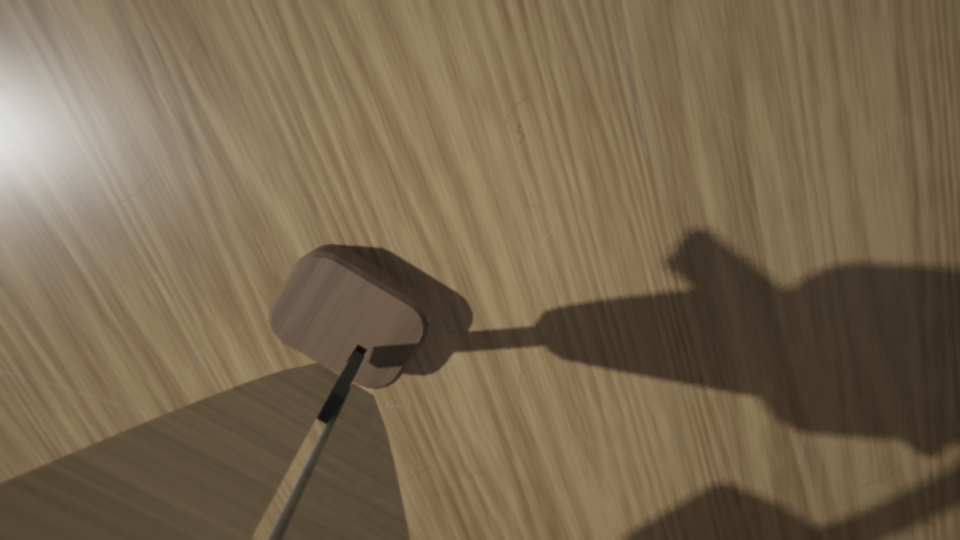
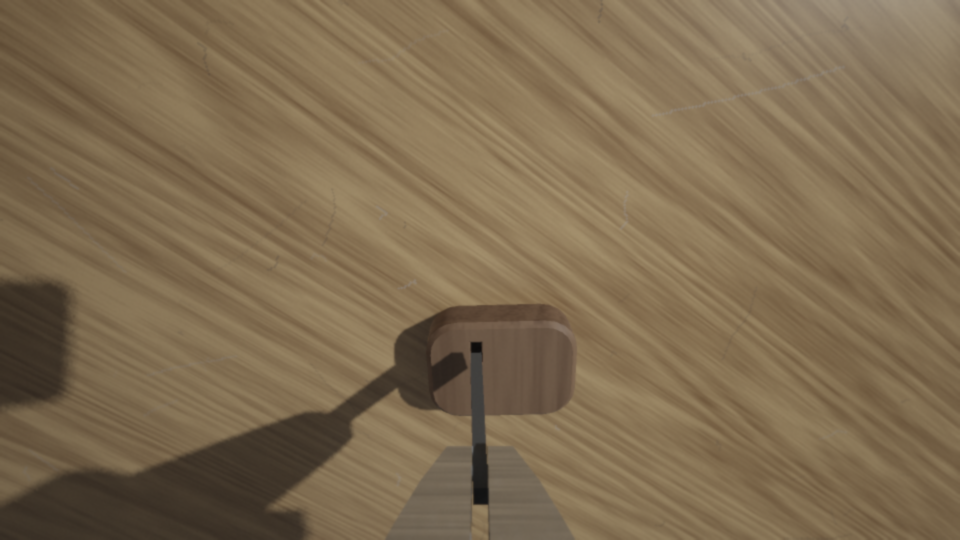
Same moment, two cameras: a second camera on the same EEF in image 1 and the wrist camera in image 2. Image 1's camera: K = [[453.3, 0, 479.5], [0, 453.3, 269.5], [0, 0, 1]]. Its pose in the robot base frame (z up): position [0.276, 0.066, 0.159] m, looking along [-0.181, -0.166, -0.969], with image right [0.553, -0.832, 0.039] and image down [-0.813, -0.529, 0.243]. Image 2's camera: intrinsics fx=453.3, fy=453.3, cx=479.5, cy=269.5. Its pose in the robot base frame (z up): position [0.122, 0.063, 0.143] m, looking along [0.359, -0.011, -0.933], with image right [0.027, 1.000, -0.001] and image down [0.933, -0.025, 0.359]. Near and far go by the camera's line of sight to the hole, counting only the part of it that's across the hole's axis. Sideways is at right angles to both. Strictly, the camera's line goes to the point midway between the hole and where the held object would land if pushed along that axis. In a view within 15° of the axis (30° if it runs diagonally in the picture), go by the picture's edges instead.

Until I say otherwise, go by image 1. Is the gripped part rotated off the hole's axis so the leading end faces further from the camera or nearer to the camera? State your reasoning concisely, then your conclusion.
If it were straight, the gripped part would be seen about 28° from end-on
It's seen about 15° from end-on
Its rear end leans 28 - 15 = 13° nearer to the camera, so its leading end points further from the camera
Answer: further
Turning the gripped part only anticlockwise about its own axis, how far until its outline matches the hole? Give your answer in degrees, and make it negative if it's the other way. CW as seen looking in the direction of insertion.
2
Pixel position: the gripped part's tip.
(354, 362)
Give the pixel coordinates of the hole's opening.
(357, 356)
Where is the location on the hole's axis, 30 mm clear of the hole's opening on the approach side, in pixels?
(333, 402)
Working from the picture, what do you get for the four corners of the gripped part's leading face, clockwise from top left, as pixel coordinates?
(355, 350), (364, 356), (352, 374), (343, 369)
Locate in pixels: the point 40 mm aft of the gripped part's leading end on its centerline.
(331, 402)
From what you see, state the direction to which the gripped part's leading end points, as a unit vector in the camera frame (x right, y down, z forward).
[-0.14, -0.04, 0.99]
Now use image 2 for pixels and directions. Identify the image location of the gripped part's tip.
(475, 361)
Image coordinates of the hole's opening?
(476, 352)
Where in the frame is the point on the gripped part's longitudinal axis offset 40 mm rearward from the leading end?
(480, 480)
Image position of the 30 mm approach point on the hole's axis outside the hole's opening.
(475, 412)
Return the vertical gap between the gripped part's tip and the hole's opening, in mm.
5.2 mm
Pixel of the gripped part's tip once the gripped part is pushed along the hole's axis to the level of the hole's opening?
(476, 352)
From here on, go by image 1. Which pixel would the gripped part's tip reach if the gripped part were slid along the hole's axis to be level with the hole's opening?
(357, 356)
